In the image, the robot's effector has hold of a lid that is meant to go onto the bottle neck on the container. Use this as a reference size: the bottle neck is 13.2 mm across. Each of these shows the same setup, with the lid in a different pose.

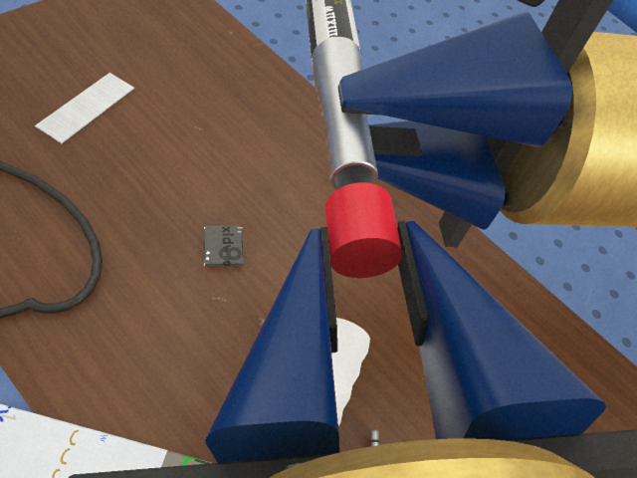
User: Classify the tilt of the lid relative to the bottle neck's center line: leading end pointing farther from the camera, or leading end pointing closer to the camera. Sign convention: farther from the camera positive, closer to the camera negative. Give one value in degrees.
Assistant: 0
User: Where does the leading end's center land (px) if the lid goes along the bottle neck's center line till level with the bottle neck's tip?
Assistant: (354, 178)
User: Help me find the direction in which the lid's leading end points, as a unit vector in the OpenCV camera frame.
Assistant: [-0.07, -0.81, 0.59]
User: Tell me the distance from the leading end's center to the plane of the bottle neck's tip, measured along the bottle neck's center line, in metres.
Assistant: 0.0092

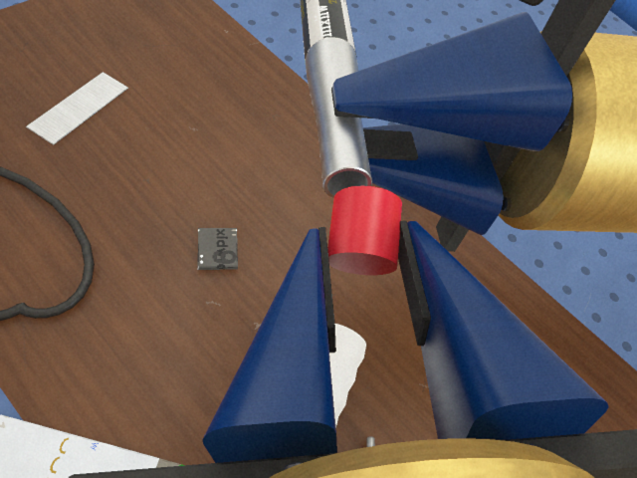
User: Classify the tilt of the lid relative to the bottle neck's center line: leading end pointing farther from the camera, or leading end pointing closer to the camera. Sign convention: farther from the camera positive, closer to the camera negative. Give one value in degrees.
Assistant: -14
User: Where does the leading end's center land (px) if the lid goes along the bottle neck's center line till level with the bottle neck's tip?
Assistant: (364, 182)
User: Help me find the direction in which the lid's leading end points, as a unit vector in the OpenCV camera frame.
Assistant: [0.13, -0.93, 0.34]
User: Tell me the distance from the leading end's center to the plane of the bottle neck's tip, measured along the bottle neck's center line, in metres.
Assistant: 0.0065

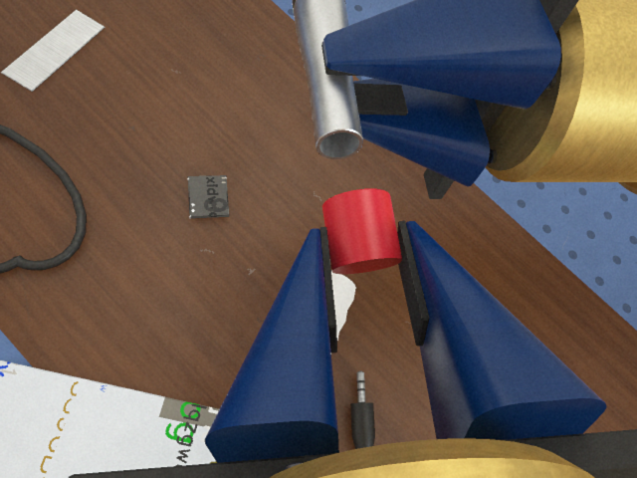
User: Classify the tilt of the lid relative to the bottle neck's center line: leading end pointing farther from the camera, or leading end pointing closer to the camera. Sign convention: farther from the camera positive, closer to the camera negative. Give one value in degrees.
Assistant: -14
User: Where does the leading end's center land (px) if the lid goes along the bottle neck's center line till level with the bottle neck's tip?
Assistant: (347, 145)
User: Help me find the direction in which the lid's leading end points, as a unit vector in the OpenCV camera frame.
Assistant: [-0.14, -0.96, 0.23]
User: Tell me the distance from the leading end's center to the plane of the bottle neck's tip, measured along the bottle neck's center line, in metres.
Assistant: 0.0180

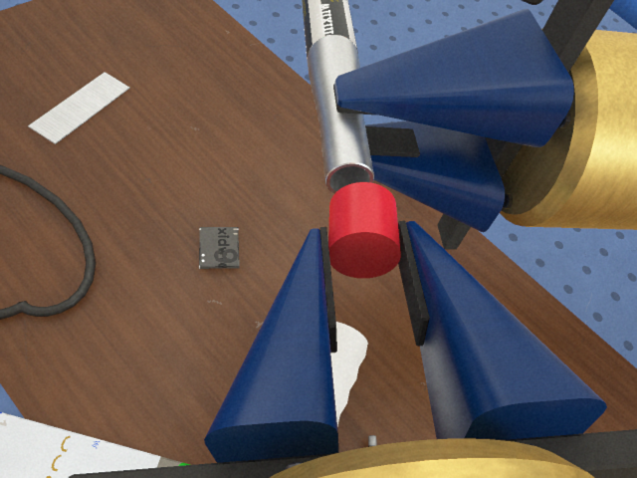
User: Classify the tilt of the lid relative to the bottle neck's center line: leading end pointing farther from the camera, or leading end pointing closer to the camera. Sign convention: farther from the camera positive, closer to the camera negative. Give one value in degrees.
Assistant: +7
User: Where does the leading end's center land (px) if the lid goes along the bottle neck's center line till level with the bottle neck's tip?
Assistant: (359, 188)
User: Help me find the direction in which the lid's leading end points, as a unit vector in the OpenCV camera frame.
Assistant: [0.04, -0.75, 0.66]
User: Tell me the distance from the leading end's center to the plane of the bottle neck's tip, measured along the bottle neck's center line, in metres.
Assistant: 0.0064

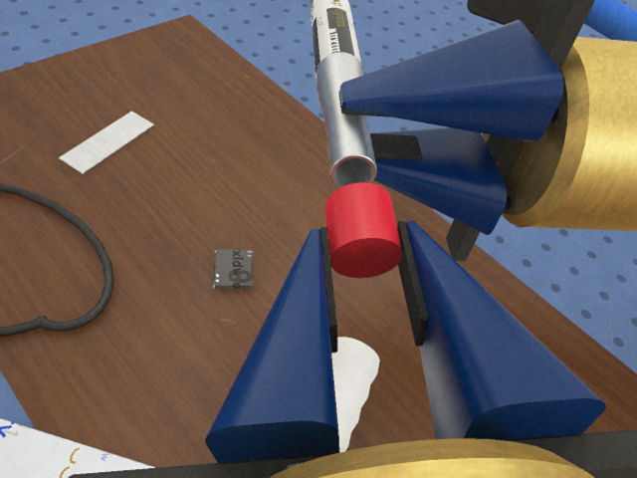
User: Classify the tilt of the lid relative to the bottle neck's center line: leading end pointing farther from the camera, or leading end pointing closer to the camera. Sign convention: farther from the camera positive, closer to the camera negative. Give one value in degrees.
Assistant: -7
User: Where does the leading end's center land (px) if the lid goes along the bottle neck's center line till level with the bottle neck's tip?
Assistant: (353, 174)
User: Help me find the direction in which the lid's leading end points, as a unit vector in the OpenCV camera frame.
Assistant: [-0.07, -0.81, 0.59]
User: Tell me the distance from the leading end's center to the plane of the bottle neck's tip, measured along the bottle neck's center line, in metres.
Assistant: 0.0125

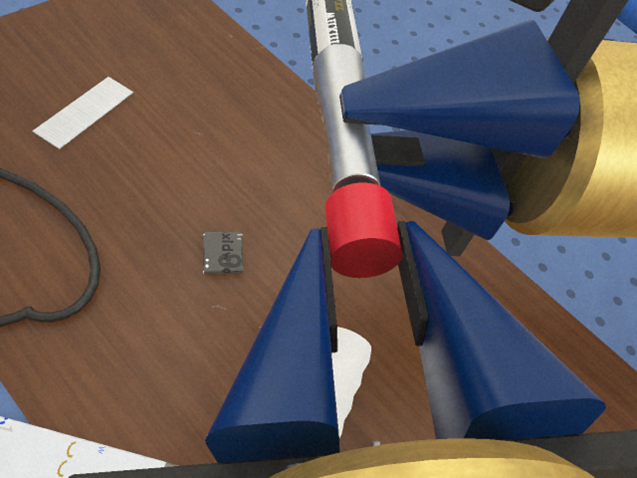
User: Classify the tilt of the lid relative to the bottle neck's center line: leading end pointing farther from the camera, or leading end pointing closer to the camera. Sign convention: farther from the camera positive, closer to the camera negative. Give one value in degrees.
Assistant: 0
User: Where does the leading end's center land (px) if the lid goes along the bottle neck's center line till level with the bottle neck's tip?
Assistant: (356, 191)
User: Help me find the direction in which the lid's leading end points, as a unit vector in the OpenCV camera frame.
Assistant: [-0.06, -0.81, 0.58]
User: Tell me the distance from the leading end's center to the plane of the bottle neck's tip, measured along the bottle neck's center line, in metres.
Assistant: 0.0046

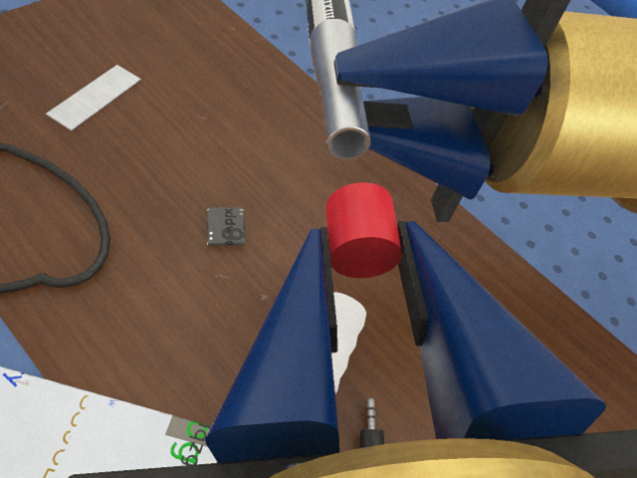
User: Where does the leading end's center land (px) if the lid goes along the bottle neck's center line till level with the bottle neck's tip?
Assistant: (349, 140)
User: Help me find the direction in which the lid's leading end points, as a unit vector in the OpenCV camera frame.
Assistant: [-0.05, -0.80, 0.60]
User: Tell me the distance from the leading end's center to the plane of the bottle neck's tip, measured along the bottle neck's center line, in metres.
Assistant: 0.0251

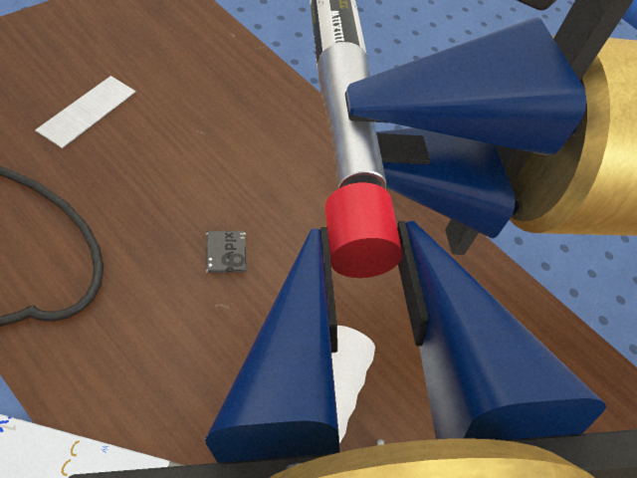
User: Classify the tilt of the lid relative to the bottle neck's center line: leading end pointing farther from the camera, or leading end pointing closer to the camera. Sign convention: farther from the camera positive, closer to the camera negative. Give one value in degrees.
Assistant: 0
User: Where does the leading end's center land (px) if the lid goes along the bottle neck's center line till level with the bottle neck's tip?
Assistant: (355, 190)
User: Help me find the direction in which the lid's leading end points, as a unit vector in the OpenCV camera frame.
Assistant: [-0.07, -0.81, 0.59]
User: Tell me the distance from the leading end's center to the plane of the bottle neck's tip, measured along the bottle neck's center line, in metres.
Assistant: 0.0049
